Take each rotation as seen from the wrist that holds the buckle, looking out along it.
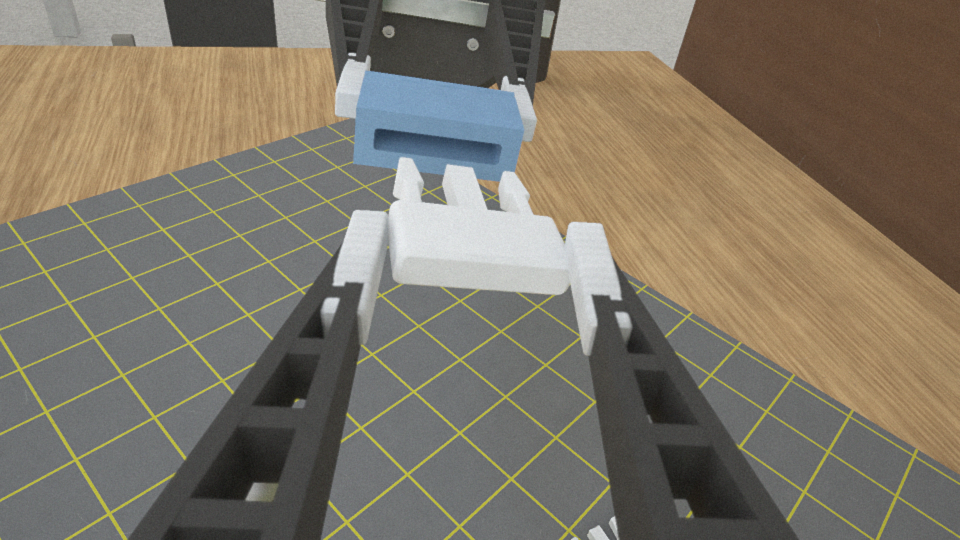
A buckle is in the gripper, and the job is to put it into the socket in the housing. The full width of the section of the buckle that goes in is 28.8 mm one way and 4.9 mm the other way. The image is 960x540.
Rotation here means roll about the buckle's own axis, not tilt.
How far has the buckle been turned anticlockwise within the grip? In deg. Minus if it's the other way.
-11
